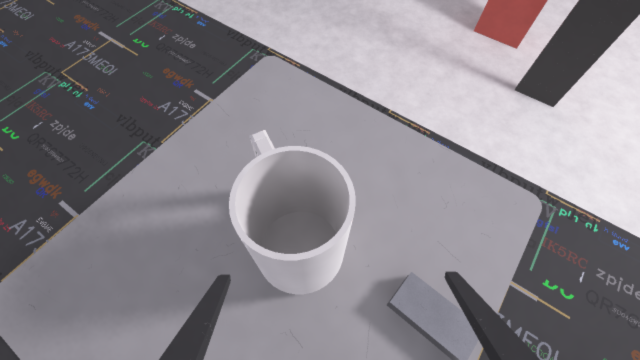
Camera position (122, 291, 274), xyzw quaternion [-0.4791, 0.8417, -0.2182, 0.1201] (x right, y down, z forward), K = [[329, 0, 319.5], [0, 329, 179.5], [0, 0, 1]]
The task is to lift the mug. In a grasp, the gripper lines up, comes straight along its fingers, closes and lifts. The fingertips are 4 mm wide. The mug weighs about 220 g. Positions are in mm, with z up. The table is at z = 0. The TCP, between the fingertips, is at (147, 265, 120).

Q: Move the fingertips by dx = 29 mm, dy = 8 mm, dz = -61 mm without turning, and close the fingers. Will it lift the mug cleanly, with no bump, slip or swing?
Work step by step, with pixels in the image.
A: Open fingertips: (222, 266) and (374, 264)
Their height above the table: 60 mm
Way in: clear.
The fingers overlap it by 11 mm from their tips.
They meet a corner or a slope.
That's too steep for friction to hold.
Answer: No

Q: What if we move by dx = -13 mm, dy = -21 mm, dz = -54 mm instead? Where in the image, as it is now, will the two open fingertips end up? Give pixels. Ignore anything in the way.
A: (292, 297) and (455, 295)

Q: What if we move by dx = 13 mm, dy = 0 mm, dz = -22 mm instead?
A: (230, 264) and (414, 262)
